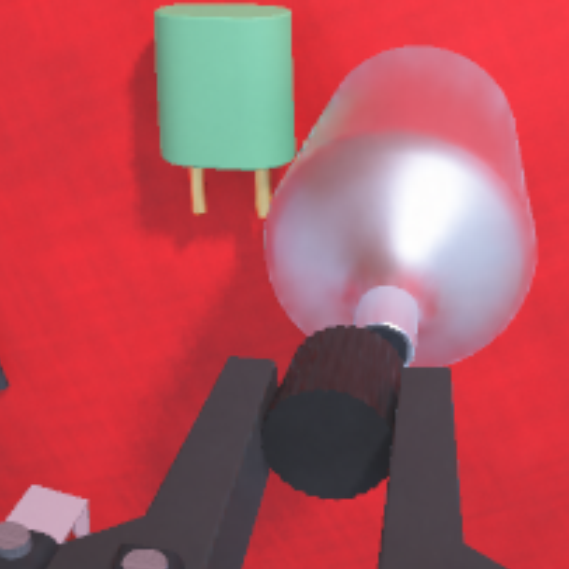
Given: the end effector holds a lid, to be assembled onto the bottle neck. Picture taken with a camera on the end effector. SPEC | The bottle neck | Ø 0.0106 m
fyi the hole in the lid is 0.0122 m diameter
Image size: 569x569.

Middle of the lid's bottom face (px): x=348, y=375
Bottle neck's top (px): x=380, y=351
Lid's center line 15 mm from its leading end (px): x=336, y=417
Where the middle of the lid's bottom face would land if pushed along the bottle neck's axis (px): x=353, y=352

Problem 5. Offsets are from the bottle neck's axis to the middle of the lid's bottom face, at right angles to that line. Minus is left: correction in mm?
4.2 mm

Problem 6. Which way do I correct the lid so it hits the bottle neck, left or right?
right

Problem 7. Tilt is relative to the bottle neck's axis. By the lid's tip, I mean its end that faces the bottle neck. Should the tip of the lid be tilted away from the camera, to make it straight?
No

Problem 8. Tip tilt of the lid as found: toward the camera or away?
As found, the tip is tilted 6° away from the camera.
